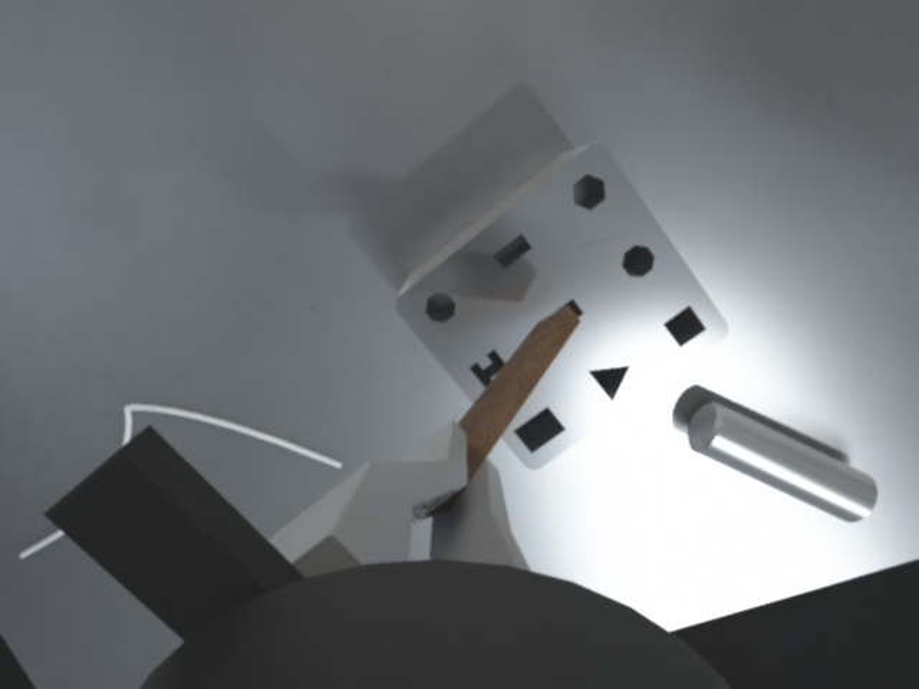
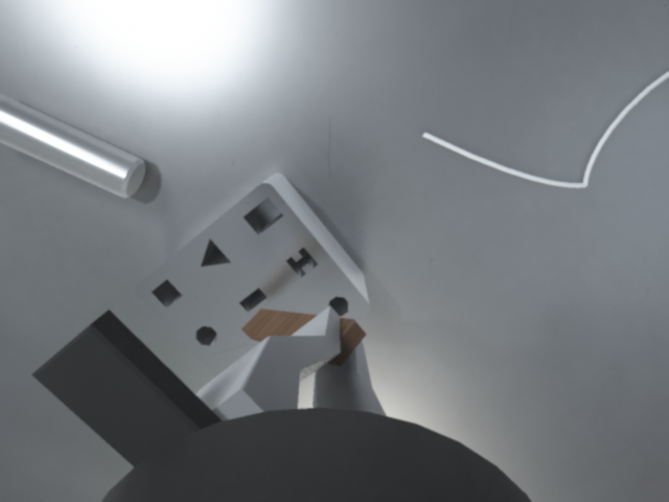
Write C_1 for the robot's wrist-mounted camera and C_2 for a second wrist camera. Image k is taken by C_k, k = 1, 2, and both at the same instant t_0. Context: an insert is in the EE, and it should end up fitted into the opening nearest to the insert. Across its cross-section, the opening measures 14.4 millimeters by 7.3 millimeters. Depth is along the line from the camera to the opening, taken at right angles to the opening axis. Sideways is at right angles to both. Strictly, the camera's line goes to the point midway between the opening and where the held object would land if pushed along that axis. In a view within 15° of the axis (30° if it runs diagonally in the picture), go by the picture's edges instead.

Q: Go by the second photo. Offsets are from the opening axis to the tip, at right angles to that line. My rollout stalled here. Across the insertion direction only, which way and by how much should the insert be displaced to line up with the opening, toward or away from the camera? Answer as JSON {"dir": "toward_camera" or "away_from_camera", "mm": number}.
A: {"dir": "toward_camera", "mm": 1.5}
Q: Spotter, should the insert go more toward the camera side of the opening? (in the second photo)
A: Yes
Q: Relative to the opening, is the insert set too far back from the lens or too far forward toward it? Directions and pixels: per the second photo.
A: Too far back from the lens, 1.5 mm.
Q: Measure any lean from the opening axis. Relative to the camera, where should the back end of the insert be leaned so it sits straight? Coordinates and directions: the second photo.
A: Away from the camera
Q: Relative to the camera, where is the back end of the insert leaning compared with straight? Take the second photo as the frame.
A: Toward the camera
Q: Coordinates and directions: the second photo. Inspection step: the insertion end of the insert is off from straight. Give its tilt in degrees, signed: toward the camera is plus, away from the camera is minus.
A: -30°
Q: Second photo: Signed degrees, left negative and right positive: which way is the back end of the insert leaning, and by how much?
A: +18°
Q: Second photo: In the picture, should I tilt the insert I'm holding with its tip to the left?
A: No
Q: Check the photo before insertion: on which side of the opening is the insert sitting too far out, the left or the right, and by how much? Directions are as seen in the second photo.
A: The right, 6.1 mm
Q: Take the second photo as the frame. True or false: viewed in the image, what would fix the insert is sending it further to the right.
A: False
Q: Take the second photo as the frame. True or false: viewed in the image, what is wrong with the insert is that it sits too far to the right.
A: True
